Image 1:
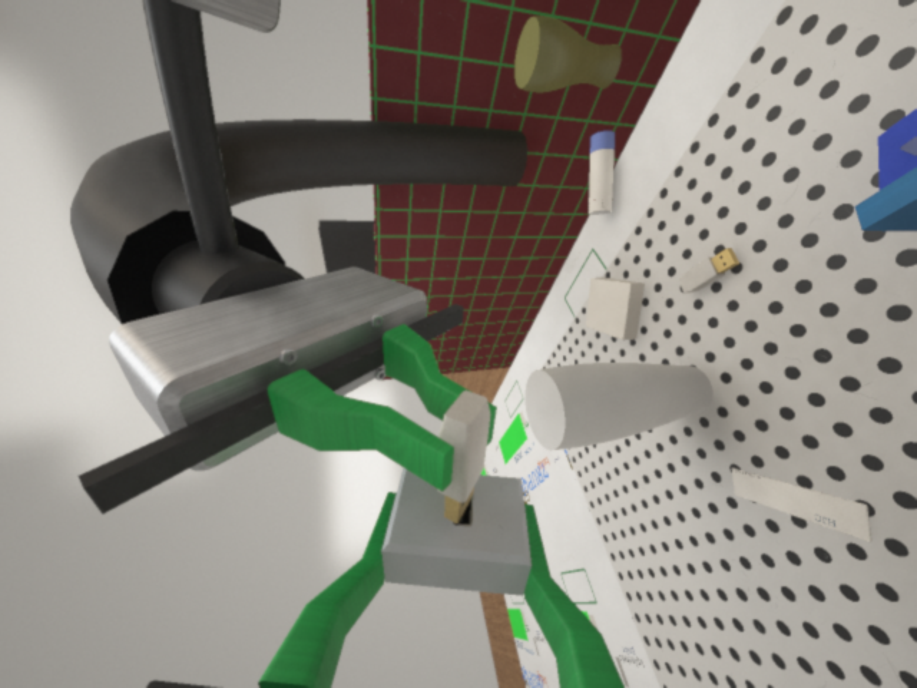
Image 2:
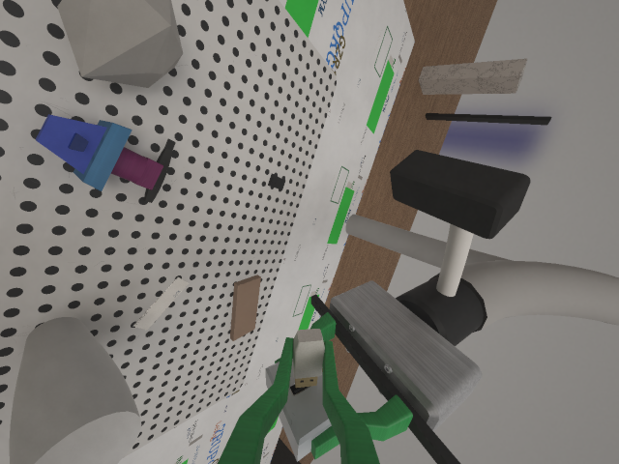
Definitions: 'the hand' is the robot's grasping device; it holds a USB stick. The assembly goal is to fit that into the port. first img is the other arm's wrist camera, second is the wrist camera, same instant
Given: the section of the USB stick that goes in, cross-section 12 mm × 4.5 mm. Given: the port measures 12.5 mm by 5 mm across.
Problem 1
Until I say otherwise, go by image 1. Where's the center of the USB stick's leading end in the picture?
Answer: (459, 504)

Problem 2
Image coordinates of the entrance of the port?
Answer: (463, 505)

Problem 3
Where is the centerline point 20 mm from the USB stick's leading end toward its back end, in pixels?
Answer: (462, 459)

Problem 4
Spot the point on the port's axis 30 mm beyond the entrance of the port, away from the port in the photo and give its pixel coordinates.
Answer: (469, 437)

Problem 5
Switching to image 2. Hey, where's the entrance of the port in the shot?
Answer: (301, 385)

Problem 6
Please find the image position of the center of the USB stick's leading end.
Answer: (305, 382)

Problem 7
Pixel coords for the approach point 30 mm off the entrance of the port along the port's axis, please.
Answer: (303, 351)

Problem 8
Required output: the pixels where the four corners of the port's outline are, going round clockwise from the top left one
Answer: (289, 387), (308, 376), (313, 384), (293, 395)

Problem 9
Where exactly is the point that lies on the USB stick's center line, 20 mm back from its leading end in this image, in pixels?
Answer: (307, 360)

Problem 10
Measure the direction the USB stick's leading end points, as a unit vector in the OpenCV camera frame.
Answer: [-0.06, 0.89, 0.46]

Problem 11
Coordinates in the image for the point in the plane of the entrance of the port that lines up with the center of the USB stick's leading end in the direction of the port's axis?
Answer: (305, 385)

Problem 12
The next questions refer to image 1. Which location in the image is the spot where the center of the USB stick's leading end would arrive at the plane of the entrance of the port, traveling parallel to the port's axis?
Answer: (459, 510)

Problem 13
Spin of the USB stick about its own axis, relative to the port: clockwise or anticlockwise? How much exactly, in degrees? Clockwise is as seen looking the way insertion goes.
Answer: 22.7° clockwise

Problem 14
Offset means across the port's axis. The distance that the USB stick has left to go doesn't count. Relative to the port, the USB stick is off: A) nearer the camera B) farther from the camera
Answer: A

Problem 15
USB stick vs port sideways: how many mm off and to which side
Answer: 1.3 mm, left

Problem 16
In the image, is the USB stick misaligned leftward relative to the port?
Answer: Yes

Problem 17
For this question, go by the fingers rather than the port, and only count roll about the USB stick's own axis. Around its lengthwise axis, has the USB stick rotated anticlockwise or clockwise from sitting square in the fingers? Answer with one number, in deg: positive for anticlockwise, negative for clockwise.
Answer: +11.2

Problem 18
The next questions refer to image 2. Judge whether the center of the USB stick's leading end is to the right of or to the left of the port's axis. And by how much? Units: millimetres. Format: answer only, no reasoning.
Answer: 2.3 mm right

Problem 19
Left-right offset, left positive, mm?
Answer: -2.3 mm
